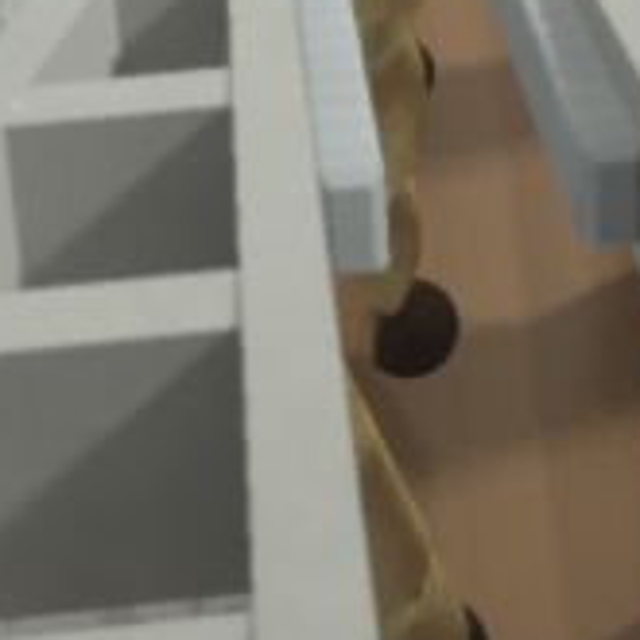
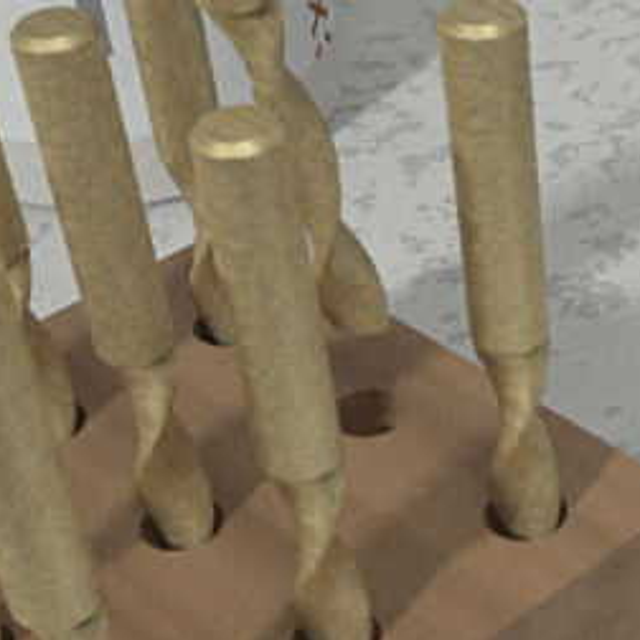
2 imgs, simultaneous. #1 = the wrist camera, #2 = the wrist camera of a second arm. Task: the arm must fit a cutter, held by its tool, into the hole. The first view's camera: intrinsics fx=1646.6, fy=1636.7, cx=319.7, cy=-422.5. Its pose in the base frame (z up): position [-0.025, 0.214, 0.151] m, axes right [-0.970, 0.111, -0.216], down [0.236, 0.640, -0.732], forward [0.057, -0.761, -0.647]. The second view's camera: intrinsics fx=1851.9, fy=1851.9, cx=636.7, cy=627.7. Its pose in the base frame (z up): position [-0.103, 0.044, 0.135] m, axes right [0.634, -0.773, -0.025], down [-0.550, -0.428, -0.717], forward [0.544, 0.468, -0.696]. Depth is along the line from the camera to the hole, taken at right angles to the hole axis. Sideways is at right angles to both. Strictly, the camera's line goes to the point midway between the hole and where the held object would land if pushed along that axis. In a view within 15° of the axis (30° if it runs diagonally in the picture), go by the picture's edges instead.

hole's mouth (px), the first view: (409, 327)
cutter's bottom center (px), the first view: (374, 274)
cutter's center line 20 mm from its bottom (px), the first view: (375, 122)
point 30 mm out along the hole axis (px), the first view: (325, 125)
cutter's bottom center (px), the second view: (358, 322)
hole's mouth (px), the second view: (368, 412)
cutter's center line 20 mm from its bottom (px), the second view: (295, 150)
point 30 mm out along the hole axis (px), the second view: (324, 130)
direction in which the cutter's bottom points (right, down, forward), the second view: [0.15, 0.59, 0.79]
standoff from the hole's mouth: 10 mm
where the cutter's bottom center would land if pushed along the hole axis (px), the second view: (372, 407)
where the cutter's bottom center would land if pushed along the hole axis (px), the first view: (400, 333)

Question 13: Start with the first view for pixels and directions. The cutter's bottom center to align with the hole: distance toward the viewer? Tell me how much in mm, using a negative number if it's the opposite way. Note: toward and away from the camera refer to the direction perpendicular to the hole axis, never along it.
0

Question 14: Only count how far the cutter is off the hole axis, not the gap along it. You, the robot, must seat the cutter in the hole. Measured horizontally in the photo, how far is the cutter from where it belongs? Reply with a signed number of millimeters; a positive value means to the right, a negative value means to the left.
-1 mm

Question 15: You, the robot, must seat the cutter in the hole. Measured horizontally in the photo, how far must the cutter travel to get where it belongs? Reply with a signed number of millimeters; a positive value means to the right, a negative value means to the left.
+1 mm

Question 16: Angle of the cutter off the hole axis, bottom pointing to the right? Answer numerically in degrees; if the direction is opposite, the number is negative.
-11

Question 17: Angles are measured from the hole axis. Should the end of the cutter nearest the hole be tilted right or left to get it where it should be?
right

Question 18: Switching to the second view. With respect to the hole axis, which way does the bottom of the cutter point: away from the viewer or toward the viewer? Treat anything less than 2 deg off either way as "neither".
away

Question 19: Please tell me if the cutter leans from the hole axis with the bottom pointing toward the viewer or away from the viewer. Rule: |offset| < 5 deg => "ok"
away
